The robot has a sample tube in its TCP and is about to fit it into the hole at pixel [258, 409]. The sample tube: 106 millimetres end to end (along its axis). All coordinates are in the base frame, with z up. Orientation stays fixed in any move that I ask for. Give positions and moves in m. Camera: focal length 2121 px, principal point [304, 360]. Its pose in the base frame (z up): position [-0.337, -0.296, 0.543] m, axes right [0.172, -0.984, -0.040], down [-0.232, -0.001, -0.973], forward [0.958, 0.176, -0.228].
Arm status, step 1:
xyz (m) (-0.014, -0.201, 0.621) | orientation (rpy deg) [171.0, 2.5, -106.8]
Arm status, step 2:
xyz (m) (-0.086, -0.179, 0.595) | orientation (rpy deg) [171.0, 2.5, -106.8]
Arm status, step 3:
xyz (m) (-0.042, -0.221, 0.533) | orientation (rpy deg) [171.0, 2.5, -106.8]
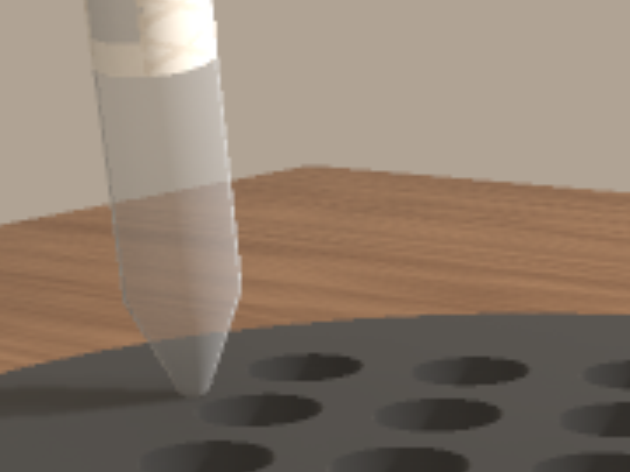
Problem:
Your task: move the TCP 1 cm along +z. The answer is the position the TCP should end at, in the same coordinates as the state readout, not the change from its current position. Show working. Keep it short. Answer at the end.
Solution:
Now at (-0.042, -0.221, 0.533)
Move by (0.000, 0.000, 0.010)
x: -0.042 + 0.000 = -0.042
y: -0.221 + 0.000 = -0.221
z: 0.533 + 0.010 = 0.543
Final answer: (-0.042, -0.221, 0.543)
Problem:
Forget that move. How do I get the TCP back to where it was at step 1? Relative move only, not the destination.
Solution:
(0.028, 0.020, 0.088)
